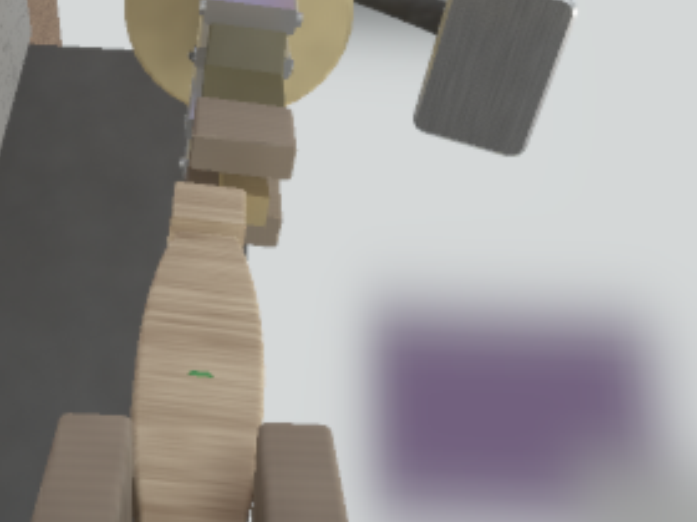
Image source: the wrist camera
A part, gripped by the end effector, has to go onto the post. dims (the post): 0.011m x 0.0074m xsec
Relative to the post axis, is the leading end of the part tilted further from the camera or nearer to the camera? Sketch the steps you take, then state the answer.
If it were straight, the part would be seen about 26° from end-on
It's seen about 30° from end-on
Its back end leans 30 - 26 = 4° further from the camera, so its leading end points nearer to the camera
Final answer: nearer

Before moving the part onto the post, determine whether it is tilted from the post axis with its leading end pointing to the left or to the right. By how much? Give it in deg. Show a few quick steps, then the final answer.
Leading end at [207, 208]
50 mm back along its center line: [199, 353]
If it were straight, that would be at [202, 336]
The difference has a component of 3.2 px to the left
At about 5.83 px/mm, that's 3.2 / 5.83 = 0.5 mm
Its back end leans asin(0.5 / 50) = 1° that way, so its leading end points to the right
Final answer: right, 1°

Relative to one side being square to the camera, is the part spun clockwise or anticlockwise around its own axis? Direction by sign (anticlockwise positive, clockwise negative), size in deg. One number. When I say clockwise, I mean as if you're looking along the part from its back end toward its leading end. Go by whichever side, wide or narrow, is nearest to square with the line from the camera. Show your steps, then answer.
Across its leading end, its midline runs from [172, 204] to [241, 212]
Square to the camera, that would run from [172, 206] to [241, 210]
So it's rolled about 4° clockwise
Final answer: -4

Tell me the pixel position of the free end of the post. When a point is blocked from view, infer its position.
[243, 209]

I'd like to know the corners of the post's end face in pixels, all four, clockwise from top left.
[222, 191], [269, 197], [265, 226], [218, 221]

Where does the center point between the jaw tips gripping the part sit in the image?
[192, 491]

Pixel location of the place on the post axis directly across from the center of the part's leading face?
[244, 212]
